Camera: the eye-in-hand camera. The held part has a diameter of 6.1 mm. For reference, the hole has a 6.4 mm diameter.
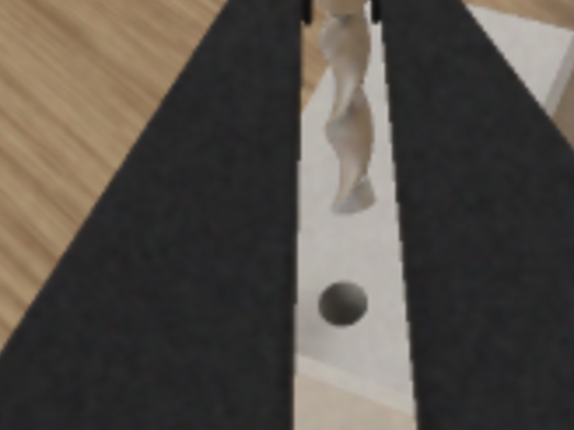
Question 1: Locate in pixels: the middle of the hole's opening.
(343, 303)
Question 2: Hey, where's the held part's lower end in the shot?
(352, 204)
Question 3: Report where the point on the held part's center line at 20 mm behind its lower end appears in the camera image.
(346, 96)
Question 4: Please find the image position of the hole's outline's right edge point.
(367, 298)
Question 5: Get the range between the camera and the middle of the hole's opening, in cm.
21.0 cm
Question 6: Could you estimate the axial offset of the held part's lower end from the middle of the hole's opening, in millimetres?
11.3 mm
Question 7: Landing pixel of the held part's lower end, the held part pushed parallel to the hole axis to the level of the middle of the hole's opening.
(362, 257)
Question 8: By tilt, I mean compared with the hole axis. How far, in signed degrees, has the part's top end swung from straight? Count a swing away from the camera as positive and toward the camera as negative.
+2°
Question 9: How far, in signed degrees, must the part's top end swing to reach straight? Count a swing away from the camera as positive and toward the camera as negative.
-2°
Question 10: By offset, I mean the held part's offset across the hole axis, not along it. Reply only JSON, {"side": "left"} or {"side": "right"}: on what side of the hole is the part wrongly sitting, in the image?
{"side": "right"}
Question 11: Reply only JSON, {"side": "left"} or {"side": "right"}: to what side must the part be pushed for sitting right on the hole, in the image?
{"side": "left"}
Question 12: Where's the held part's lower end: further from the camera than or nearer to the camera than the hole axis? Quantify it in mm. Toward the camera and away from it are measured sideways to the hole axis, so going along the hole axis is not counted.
further, 6.1 mm
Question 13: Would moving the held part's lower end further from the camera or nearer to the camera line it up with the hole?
nearer
